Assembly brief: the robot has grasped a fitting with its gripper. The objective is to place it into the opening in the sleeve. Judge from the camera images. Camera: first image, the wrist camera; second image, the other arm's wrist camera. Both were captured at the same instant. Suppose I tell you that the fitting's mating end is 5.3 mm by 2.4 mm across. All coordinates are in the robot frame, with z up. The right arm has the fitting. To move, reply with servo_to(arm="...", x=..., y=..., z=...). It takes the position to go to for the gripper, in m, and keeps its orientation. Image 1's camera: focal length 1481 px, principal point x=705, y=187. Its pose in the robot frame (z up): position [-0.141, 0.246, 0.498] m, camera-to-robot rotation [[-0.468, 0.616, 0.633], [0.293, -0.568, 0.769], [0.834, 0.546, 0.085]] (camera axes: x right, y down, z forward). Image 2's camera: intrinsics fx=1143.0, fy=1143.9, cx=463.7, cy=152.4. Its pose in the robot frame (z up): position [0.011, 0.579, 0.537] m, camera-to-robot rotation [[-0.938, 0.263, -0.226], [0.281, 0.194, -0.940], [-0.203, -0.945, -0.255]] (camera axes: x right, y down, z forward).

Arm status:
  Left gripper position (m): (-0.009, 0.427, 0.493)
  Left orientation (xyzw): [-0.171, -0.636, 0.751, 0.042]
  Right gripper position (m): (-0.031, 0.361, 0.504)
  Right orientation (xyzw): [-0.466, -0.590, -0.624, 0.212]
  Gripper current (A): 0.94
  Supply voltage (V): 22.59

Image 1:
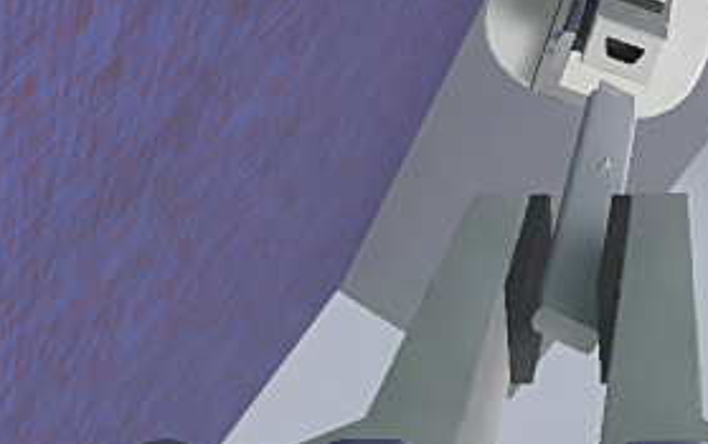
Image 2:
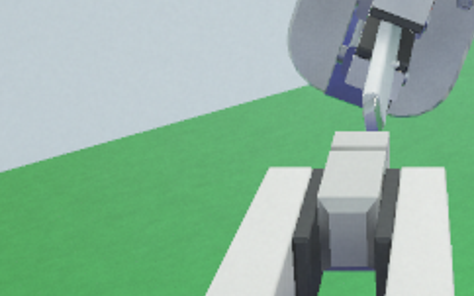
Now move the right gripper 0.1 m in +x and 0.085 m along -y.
servo_to(arm="right", x=0.069, y=0.276, z=0.504)
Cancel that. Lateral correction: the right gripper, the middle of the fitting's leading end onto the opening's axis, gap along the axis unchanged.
servo_to(arm="right", x=-0.031, y=0.361, z=0.504)
